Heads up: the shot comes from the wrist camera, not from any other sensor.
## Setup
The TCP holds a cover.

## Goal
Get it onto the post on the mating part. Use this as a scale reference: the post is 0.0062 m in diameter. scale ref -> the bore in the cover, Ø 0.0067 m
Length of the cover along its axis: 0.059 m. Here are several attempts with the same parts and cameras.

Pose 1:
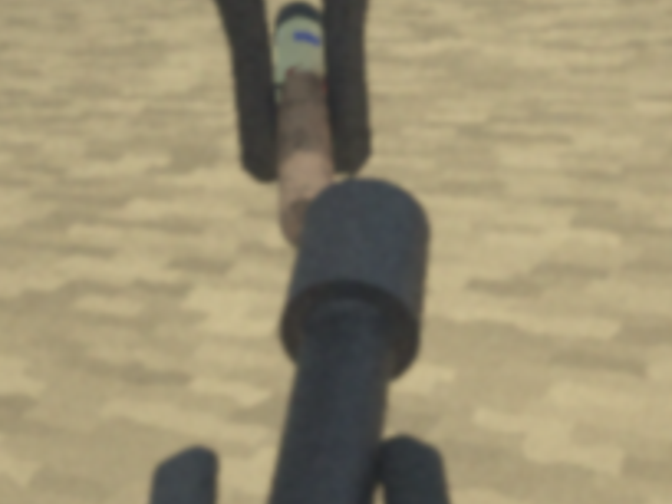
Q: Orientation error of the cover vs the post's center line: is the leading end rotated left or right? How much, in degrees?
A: Right, 10.8°

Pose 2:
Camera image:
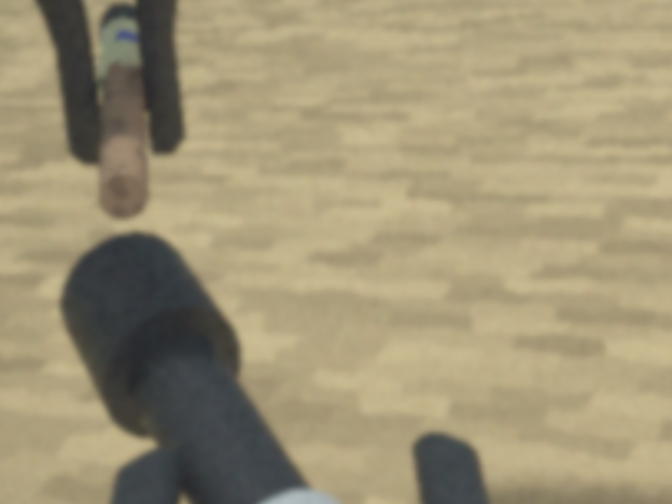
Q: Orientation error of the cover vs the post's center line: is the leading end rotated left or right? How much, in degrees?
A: Left, 16.2°

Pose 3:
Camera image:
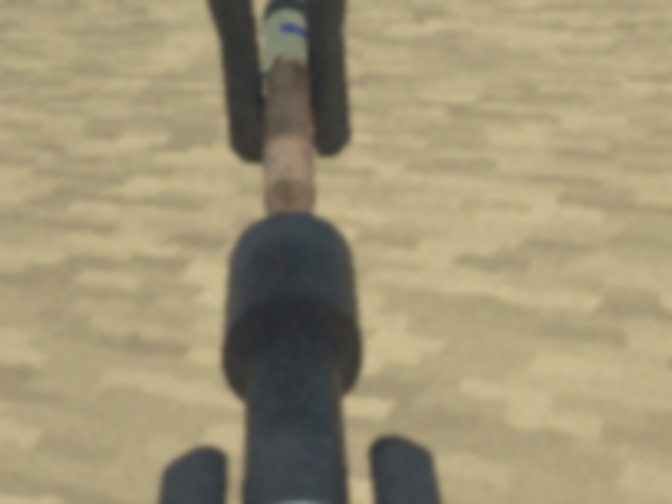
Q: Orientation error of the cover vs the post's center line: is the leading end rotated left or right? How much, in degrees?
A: 0.0°

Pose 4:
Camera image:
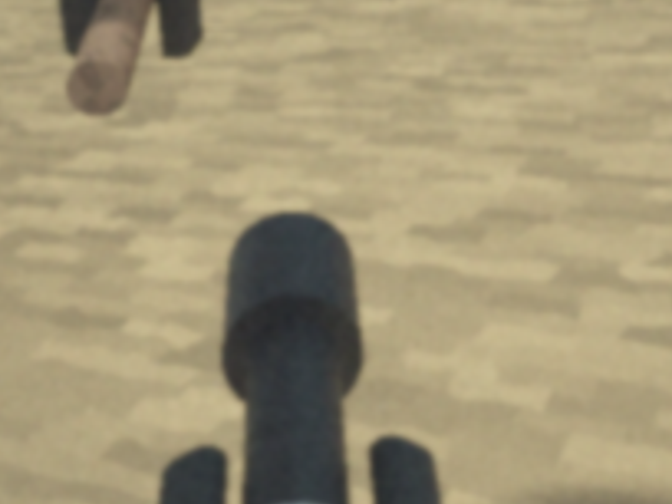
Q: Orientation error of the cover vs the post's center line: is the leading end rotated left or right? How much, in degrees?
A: 0.0°

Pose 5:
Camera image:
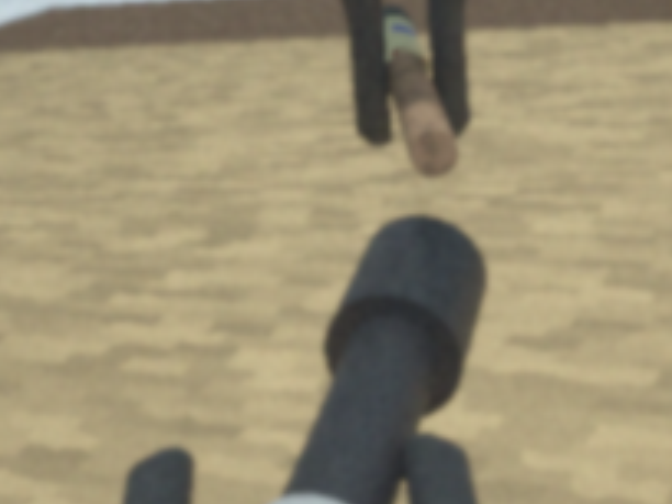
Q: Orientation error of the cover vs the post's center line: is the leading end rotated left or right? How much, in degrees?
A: Right, 18.4°

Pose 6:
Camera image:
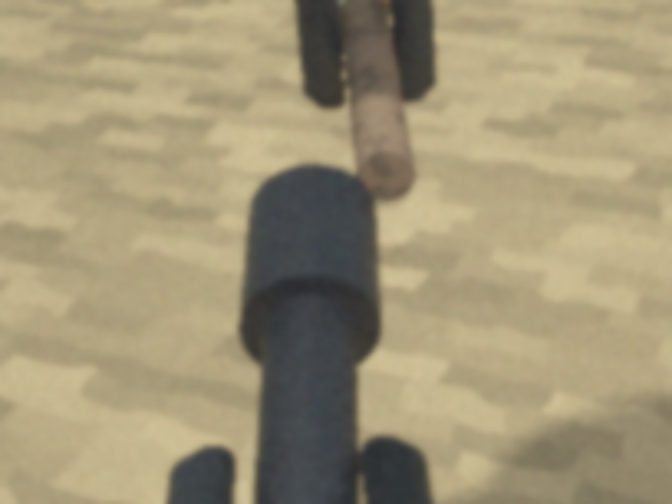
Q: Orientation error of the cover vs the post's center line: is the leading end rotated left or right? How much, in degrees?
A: Right, 3.1°

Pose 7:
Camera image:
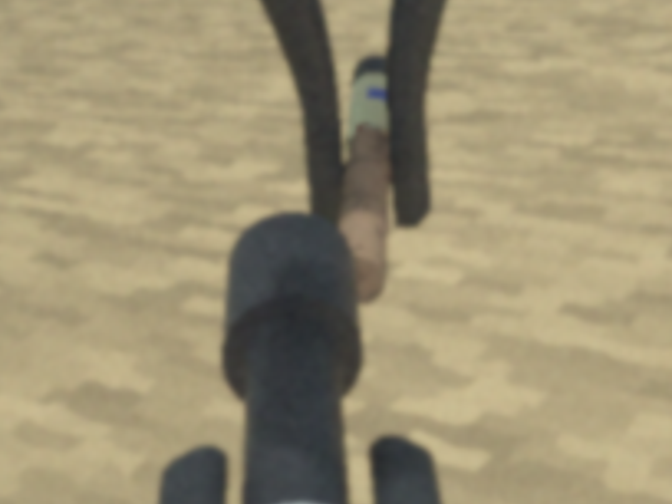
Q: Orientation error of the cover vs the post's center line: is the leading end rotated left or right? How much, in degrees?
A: Left, 6.1°
